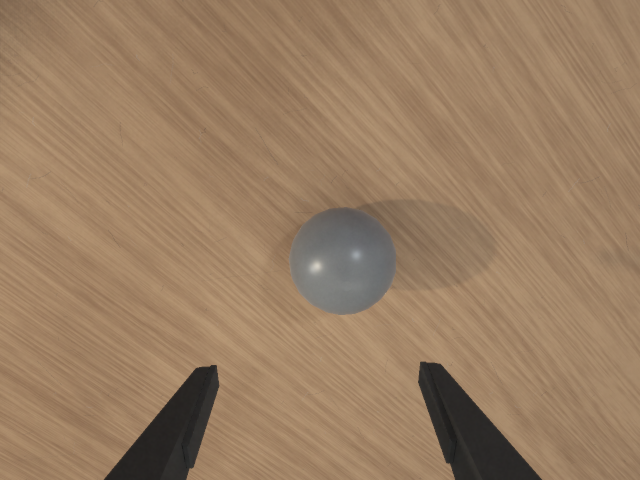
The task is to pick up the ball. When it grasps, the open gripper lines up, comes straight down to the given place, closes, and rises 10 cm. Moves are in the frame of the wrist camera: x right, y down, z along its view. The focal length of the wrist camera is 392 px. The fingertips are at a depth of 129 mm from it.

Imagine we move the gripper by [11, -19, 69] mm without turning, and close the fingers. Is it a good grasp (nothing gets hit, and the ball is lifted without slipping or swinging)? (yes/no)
no

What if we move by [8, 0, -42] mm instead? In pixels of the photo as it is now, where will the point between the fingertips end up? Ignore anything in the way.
[353, 437]
